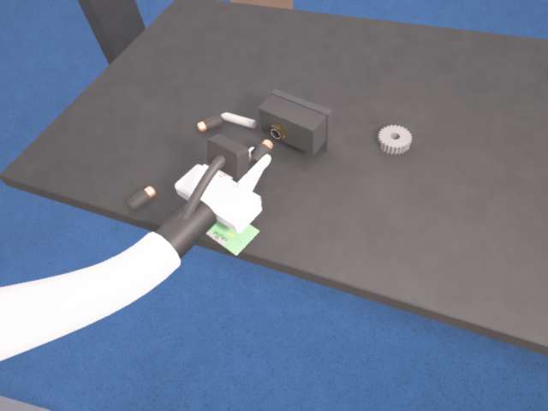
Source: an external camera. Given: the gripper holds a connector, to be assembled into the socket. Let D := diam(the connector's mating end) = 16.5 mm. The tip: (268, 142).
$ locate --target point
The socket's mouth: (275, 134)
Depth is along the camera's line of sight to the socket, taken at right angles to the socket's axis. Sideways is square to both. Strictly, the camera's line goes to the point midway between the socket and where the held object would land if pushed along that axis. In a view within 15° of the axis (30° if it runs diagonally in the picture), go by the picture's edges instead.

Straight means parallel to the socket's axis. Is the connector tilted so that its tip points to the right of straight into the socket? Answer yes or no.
no
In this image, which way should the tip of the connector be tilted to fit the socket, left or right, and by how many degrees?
Right, 7 degrees
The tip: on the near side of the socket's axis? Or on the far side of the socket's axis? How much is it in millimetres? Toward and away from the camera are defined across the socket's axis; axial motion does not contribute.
Can't tell exactly from this view: somewhere between 5.0 mm to the near side and 7.0 mm to the far side. A closer look or another angle would help.
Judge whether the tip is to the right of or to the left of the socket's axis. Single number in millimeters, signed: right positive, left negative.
2.0
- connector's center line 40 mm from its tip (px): (257, 159)
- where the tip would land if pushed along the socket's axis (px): (275, 135)
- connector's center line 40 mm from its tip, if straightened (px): (253, 158)
